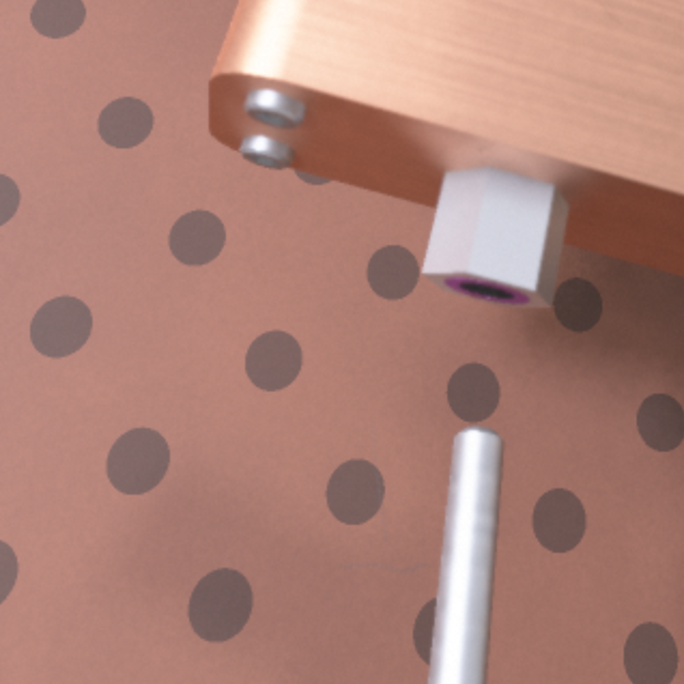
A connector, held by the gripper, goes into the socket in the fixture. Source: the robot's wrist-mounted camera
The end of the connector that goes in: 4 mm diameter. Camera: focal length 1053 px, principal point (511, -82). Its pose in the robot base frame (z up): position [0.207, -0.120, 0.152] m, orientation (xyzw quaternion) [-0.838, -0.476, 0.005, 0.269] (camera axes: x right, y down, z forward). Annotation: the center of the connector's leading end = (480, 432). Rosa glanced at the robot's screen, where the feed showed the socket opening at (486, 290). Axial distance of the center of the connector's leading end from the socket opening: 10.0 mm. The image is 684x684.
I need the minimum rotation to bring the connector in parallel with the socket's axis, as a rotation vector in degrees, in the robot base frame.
[11, 10, -3]
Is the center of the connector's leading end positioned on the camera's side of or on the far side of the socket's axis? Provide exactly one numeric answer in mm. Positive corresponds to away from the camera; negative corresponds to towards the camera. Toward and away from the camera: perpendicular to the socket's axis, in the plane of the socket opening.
3.7
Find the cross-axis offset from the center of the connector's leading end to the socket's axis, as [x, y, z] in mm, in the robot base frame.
[-1.7, -1.7, 3.3]
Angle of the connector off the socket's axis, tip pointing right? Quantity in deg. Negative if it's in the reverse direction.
-6
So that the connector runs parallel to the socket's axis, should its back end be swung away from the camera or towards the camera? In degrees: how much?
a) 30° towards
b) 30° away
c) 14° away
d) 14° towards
c
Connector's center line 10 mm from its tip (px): (466, 577)
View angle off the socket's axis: 79°
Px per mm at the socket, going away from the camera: 2.5
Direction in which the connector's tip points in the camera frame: [0.07, -0.71, 0.70]
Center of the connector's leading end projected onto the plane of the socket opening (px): (505, 304)
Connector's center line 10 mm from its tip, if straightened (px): (451, 578)
